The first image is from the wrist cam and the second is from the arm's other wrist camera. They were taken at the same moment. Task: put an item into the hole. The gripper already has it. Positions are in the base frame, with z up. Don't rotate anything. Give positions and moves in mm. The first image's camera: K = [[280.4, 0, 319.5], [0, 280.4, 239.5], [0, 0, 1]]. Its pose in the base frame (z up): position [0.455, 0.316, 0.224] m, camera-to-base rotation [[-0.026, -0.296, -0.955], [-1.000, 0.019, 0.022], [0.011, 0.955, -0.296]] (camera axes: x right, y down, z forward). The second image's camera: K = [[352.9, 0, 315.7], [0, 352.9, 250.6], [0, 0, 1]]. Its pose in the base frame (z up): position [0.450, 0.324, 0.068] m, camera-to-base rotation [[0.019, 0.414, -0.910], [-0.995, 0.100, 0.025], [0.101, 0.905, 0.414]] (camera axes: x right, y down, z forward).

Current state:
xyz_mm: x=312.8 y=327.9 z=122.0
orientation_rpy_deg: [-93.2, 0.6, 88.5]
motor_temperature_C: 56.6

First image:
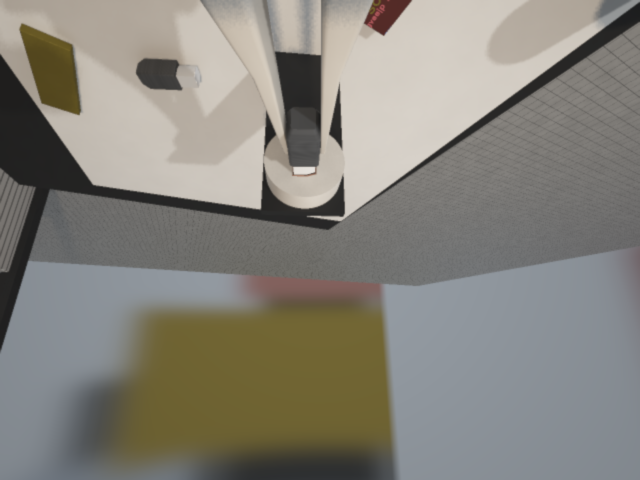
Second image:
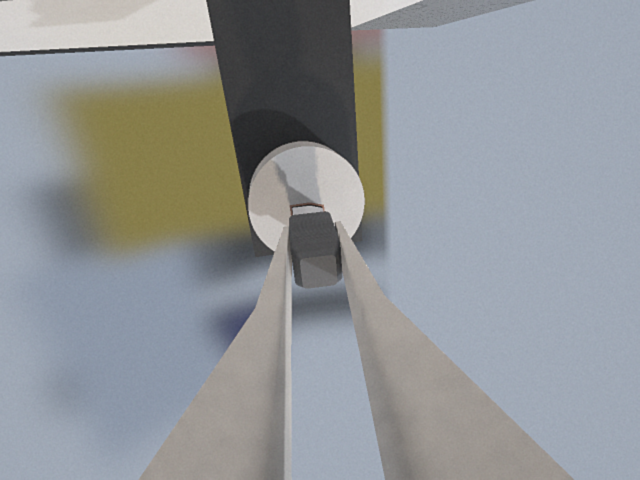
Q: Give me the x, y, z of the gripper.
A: x=312.8 y=327.9 z=122.0

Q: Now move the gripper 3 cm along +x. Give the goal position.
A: x=342.8 y=327.9 z=122.0
